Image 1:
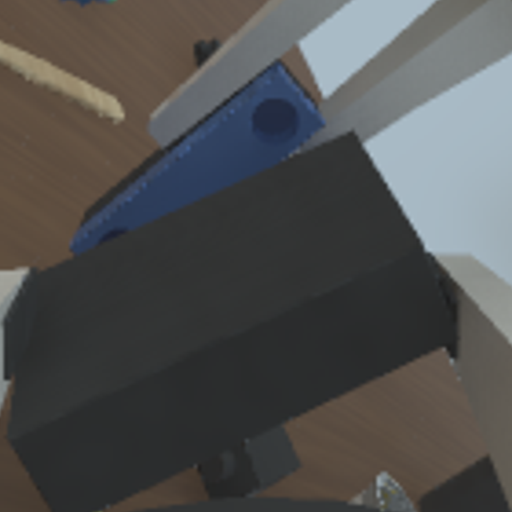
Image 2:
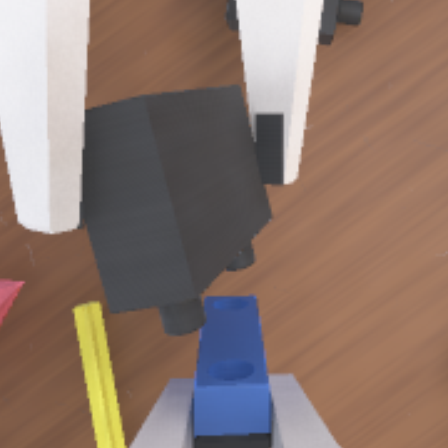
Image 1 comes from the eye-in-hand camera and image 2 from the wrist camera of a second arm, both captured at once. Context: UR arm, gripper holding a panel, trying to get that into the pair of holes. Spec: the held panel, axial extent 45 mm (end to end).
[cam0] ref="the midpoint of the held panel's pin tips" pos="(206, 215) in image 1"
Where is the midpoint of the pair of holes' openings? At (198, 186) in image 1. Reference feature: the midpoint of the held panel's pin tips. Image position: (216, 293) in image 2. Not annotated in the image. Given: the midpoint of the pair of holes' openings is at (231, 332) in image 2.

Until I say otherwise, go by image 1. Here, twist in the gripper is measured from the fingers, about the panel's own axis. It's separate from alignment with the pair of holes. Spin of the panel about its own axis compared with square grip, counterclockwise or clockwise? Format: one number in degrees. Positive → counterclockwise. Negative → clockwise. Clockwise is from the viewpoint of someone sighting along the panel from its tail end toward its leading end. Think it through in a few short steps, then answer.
Across its leading end, its midline runs from (86, 270) to (324, 162)
Square in the fingers, that would run from (75, 228) to (331, 202)
So it's rolled about 21° counterclockwise
Answer: 21

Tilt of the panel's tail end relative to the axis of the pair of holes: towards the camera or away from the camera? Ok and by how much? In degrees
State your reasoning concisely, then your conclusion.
Leading end at (206, 215)
30 mm back along its center line: (228, 319)
If it were straight, that would be at (202, 284)
The difference has a component of 35.2 px away from the camera
At about 6.61 px/mm, that's 35.2 / 6.61 = 5.3 mm
Its tail end leans asin(5.3 / 30) = 10° that way, so its leading end points towards the camera
Answer: away, 10°

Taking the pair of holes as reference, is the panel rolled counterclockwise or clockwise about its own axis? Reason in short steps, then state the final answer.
Across its leading end, its midline runs from (86, 270) to (324, 162)
Matched to the pair of holes, that would run from (108, 297) to (305, 133)
So it's rolled about 17° clockwise
Answer: clockwise

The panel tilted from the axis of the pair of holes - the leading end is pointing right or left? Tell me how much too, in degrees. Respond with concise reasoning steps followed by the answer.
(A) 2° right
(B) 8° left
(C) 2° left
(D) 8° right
Leading end at (206, 215)
30 mm back along its center line: (228, 319)
If it were straight, that would be at (202, 284)
The difference has a component of 29.5 px right
At about 6.72 px/mm, that's 29.5 / 6.72 = 4.4 mm
Its tail end leans asin(4.4 / 30) = 8° that way, so its leading end points left
Answer: B

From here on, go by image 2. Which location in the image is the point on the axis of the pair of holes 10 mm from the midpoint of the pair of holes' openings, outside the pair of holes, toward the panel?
(230, 289)

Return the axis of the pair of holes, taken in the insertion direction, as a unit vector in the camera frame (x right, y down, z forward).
[0.01, 0.99, 0.11]

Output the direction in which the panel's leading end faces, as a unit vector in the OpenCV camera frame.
[0.24, 0.97, 0.11]

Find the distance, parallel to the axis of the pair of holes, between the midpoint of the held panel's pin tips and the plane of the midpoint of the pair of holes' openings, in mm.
9.3 mm

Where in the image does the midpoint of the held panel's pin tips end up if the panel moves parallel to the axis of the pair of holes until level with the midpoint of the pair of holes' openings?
(217, 332)

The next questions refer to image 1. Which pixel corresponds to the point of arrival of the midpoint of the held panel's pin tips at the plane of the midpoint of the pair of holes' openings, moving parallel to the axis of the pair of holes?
(208, 198)
